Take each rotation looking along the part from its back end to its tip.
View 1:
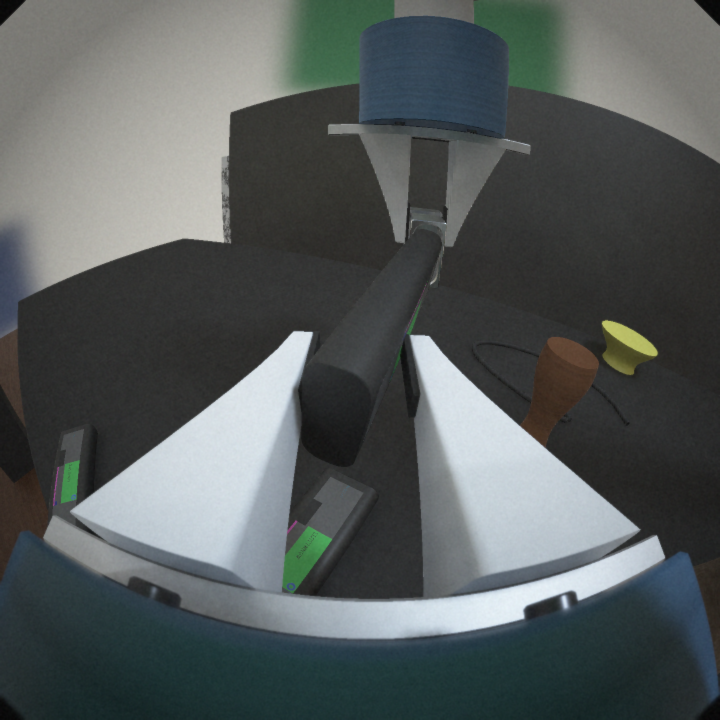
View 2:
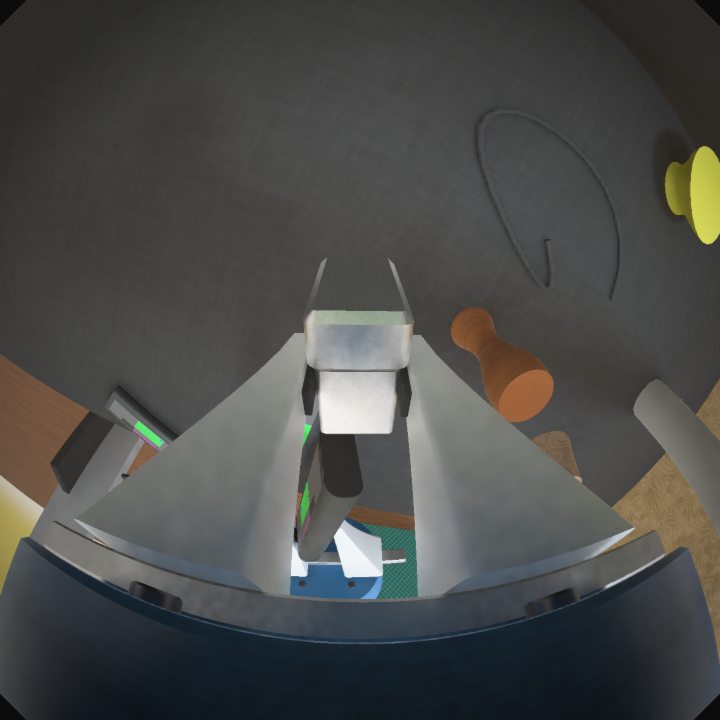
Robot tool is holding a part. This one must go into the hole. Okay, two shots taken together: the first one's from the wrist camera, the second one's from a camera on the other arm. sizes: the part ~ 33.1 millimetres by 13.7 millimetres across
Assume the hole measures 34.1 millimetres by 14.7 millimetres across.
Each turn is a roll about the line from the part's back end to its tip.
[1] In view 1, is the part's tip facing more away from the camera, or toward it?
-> Away
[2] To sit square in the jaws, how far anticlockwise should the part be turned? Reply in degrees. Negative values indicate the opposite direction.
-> 8
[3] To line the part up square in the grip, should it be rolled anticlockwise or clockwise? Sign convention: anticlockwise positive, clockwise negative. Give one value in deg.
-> 8
